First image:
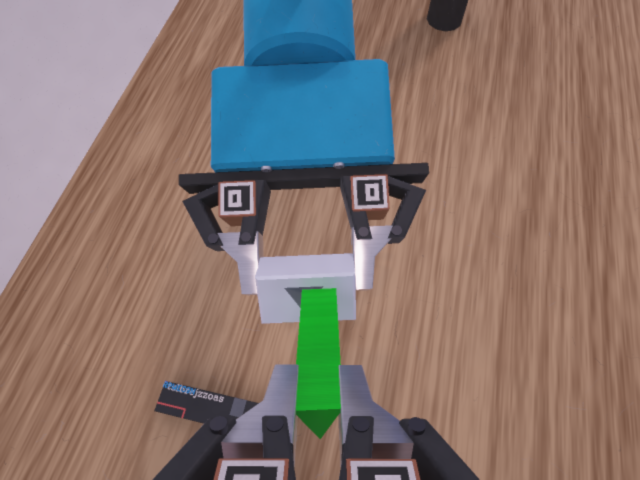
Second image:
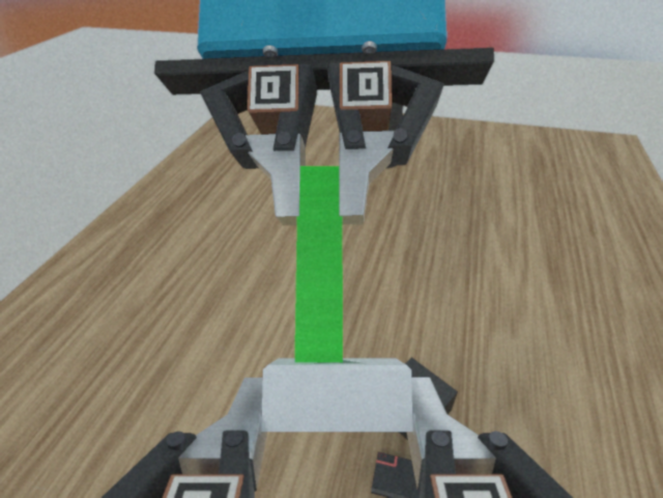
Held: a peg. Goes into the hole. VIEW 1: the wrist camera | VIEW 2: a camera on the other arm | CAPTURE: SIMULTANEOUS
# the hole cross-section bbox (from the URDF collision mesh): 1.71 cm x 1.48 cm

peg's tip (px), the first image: (319, 297)
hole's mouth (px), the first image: (304, 296)
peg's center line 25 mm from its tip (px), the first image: (319, 334)
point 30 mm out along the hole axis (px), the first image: (301, 342)
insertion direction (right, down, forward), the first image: [-0.01, -0.45, 0.90]
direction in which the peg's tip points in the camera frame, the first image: [-0.01, -0.45, 0.90]
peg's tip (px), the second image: (319, 361)
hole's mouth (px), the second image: (340, 362)
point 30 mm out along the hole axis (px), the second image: (340, 268)
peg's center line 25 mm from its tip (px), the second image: (319, 282)
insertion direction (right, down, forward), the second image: [0.00, 0.99, -0.17]
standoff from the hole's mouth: 0.1 mm
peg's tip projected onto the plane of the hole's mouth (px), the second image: (319, 361)
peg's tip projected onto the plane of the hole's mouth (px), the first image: (319, 296)
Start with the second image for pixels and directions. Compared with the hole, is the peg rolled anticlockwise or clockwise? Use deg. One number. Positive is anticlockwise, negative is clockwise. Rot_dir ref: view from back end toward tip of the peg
1
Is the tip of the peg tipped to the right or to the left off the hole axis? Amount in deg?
0°
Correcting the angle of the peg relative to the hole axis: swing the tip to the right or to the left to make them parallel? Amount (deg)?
0°
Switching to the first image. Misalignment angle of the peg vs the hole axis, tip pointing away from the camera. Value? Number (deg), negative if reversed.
0
